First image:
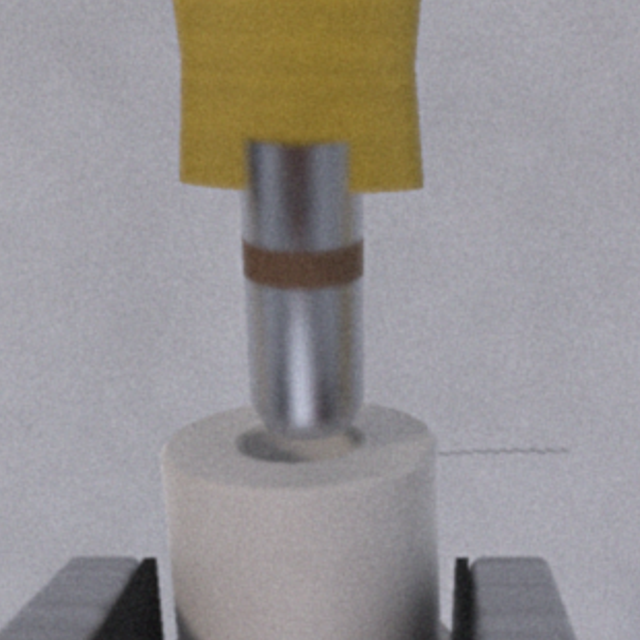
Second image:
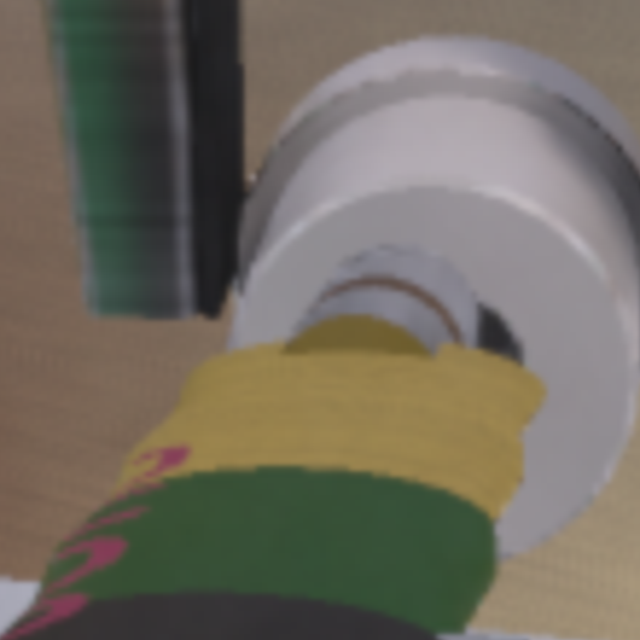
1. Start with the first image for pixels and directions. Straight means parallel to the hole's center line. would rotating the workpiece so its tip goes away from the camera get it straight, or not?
no
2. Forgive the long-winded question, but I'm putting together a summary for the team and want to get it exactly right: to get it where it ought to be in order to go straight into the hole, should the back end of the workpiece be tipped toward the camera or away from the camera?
Away
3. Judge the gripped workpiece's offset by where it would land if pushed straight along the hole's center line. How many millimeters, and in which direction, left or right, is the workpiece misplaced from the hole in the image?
0.6 mm, right
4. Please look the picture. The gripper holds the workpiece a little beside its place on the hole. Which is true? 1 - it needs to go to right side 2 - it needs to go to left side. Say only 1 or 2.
2
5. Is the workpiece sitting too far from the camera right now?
No
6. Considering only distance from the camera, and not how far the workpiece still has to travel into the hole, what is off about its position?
It is too close to the camera
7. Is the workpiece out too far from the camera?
No
